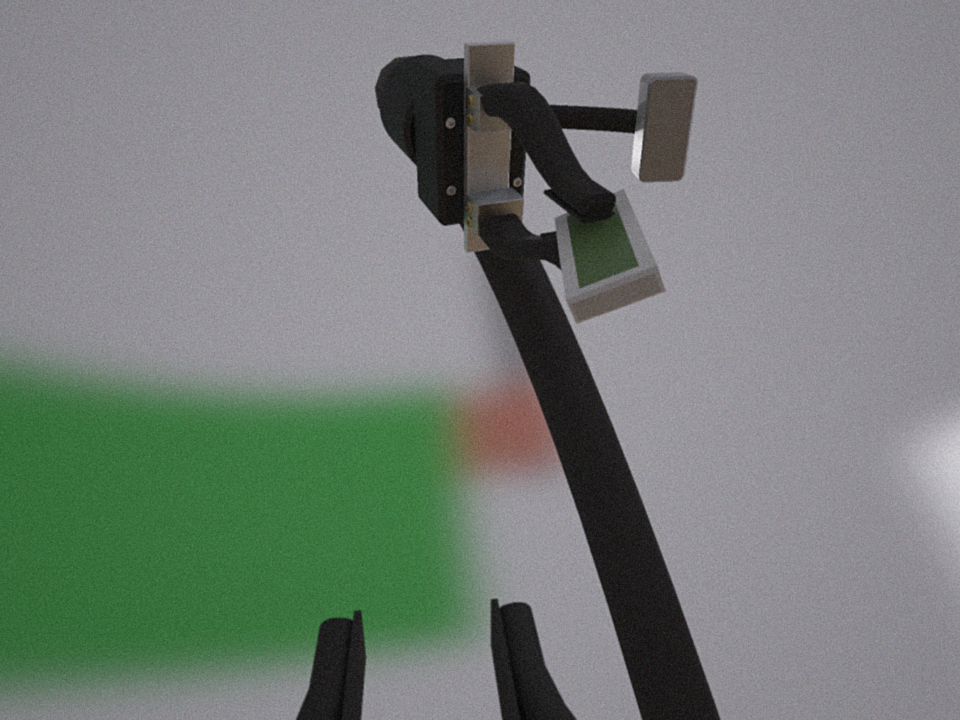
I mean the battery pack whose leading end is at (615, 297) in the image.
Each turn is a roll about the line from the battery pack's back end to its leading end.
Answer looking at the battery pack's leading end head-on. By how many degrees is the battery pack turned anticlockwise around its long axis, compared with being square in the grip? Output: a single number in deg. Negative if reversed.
27
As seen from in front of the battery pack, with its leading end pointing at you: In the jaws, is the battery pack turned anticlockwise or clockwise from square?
Anticlockwise
